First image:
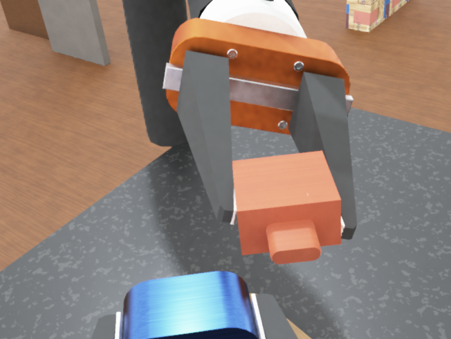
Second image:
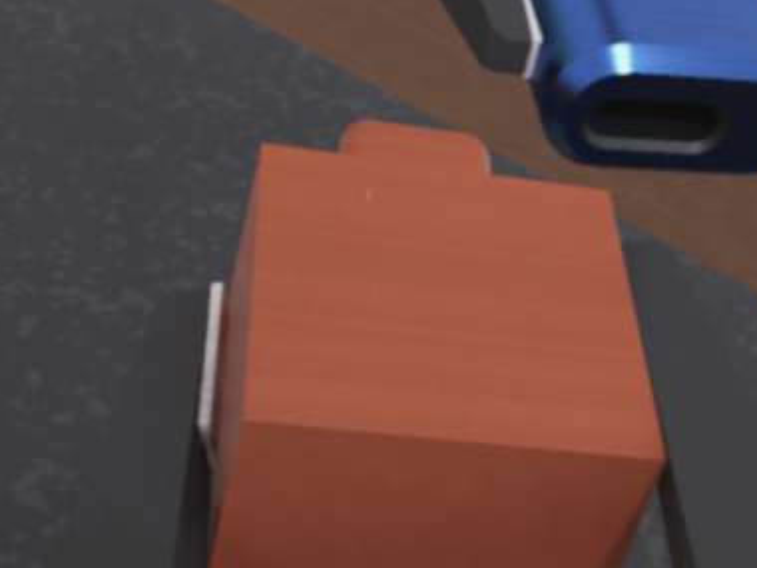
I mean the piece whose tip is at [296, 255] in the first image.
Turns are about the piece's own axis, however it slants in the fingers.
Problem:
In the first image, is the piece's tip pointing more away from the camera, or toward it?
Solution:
Toward
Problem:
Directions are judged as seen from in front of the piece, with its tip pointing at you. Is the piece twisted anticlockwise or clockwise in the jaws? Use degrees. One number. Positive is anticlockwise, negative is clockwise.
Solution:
17
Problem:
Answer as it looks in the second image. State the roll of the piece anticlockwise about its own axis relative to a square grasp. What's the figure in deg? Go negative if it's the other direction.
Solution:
-17
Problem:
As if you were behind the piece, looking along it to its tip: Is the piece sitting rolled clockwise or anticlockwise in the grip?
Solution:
Clockwise
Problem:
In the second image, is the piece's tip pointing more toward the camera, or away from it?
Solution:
Away
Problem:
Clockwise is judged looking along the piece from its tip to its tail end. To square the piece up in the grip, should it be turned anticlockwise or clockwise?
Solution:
Clockwise
